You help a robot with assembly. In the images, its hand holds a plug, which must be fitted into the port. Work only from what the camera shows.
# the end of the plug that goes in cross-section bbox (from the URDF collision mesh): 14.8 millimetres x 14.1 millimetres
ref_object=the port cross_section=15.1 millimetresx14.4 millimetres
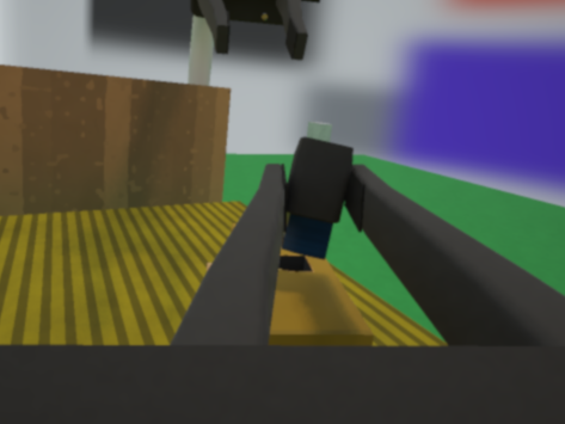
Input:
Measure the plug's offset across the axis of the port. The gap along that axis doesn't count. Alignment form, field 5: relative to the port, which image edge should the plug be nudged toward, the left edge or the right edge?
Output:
Left edge
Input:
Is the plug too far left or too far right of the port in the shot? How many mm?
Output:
Right, 3.3 mm
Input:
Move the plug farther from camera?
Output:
Yes
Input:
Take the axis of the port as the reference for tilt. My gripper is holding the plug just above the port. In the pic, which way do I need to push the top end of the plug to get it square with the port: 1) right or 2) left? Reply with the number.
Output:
2
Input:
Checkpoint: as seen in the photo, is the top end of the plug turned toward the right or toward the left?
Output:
right
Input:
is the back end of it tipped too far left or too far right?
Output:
right
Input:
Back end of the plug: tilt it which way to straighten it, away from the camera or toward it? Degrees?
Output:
Toward the camera, 10°
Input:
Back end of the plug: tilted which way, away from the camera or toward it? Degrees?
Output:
Away from the camera, 10°
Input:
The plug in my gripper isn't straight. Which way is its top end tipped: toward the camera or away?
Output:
Away from the camera.
